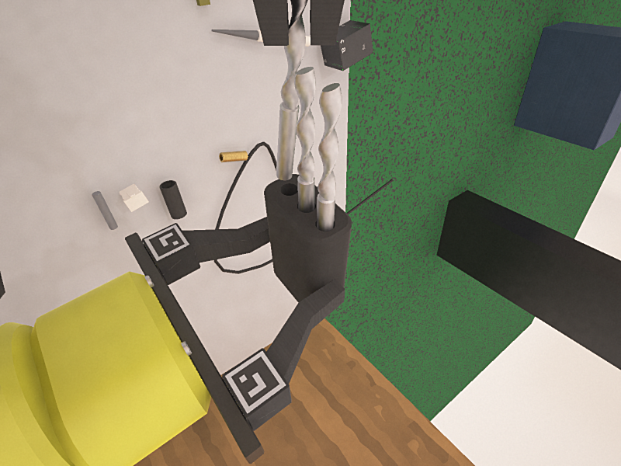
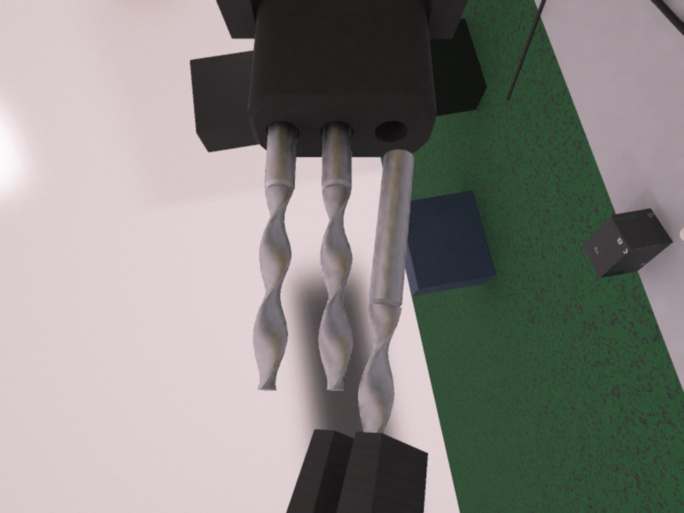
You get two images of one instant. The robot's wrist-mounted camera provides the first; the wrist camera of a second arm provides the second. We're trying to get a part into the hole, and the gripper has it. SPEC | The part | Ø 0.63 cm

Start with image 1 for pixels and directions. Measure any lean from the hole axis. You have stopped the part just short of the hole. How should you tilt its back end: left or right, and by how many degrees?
Left, 6°

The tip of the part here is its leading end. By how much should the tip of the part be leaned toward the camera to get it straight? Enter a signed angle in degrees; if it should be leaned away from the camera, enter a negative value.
5°

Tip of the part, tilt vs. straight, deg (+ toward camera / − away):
-5°

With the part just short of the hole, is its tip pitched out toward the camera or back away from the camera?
Back away from the camera

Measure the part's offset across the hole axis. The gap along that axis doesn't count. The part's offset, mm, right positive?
-1.7 mm

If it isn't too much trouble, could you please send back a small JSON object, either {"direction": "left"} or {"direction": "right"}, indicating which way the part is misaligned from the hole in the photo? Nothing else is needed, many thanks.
{"direction": "left"}
